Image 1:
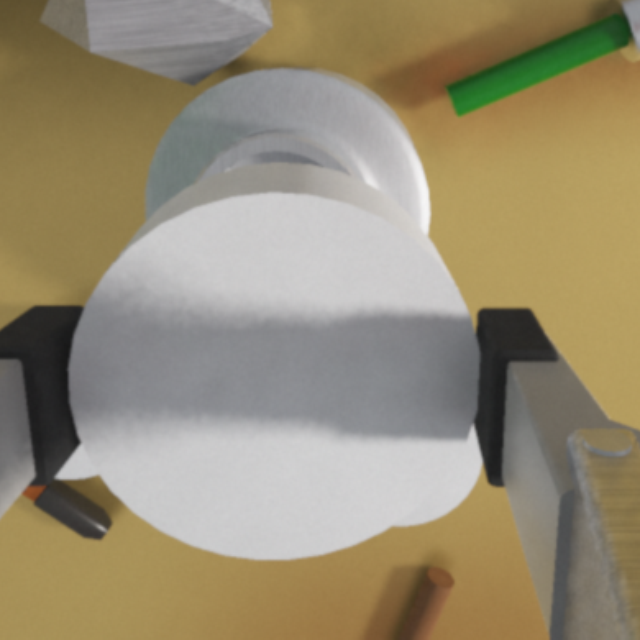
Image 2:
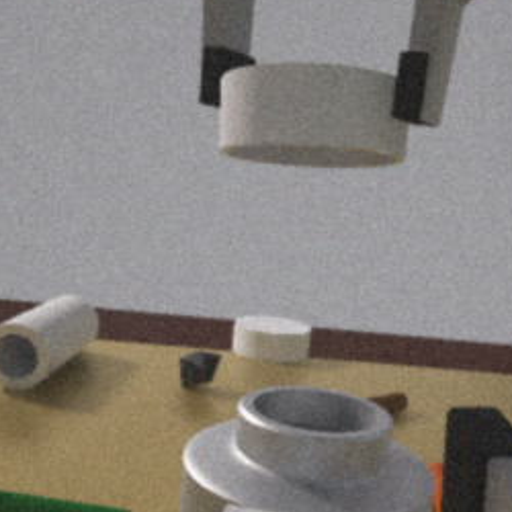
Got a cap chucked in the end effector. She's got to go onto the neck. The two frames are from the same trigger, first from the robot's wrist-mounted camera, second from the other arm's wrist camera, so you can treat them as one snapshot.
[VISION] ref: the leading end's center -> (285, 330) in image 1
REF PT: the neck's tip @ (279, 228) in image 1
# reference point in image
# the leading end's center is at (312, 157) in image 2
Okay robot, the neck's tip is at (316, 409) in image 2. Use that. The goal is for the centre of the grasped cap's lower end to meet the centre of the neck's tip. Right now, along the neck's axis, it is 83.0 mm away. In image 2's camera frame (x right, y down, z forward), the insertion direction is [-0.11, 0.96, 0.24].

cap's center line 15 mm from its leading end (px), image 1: (283, 369)
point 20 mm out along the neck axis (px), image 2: (323, 353)
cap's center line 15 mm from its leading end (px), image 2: (314, 109)
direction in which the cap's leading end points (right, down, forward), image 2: [-0.05, 0.99, 0.15]
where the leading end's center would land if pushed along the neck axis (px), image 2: (284, 400)
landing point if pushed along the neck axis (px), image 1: (322, 225)
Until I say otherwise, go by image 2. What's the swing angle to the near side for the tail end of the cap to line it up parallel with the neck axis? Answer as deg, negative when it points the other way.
5
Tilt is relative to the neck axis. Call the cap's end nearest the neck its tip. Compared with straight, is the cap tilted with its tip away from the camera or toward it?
It's tilted with its tip toward the camera.
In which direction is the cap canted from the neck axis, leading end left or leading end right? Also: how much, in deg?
4° right
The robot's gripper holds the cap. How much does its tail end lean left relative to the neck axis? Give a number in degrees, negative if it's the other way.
4
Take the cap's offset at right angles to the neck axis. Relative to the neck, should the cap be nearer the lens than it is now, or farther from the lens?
Nearer
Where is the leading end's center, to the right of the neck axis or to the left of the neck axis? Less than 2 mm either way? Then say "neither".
left
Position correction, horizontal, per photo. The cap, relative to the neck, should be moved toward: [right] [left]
Right
